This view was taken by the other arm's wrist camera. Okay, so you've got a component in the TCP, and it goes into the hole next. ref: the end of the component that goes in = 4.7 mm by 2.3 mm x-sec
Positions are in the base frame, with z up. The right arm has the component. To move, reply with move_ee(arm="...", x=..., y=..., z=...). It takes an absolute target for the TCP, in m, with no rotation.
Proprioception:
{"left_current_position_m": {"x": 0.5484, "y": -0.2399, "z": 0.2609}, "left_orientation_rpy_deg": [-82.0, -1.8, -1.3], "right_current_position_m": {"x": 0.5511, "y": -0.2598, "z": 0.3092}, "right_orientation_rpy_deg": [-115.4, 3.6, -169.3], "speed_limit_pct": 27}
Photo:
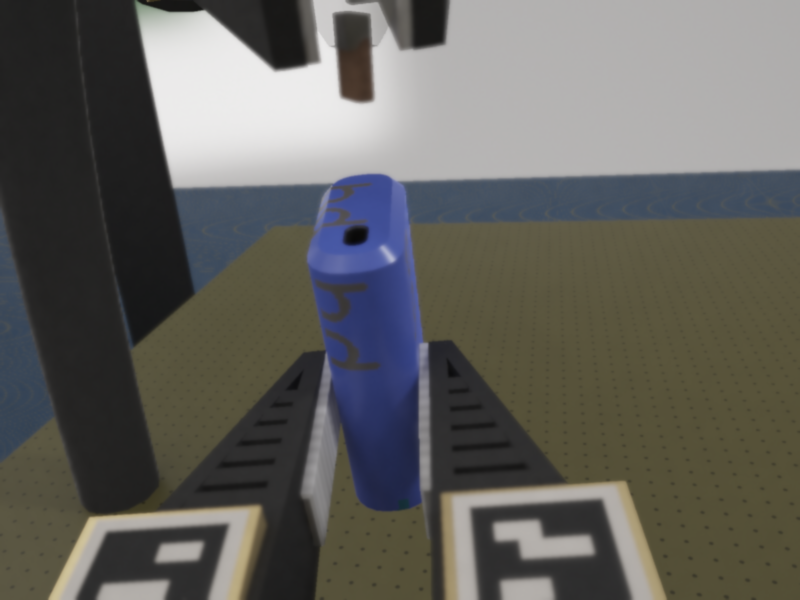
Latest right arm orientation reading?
[-115.4, 3.6, -169.3]

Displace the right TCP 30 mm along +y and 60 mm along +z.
move_ee(arm="right", x=0.5511, y=-0.2298, z=0.3692)
